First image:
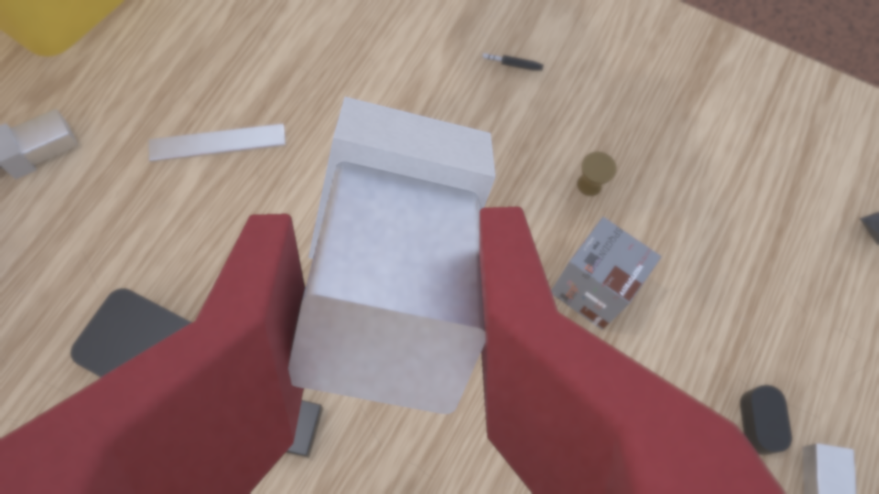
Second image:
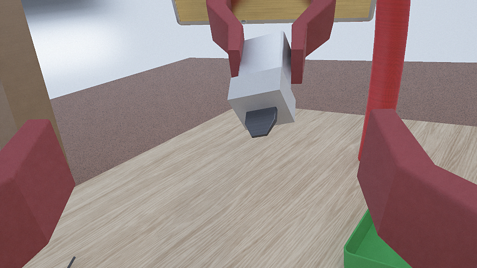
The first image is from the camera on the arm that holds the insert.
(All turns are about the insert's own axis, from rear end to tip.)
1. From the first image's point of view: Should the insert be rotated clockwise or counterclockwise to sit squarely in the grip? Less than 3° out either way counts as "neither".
Counterclockwise

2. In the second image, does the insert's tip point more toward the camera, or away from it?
Toward
